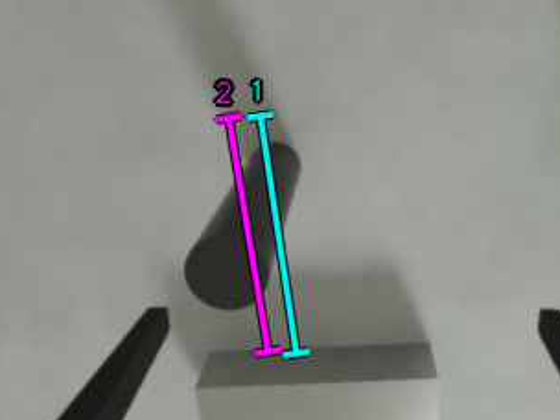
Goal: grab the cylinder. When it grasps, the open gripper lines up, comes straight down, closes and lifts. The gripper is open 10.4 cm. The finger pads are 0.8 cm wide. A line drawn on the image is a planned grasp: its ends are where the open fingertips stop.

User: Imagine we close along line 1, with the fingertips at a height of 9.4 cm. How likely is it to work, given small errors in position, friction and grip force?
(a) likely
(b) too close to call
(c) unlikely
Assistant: c
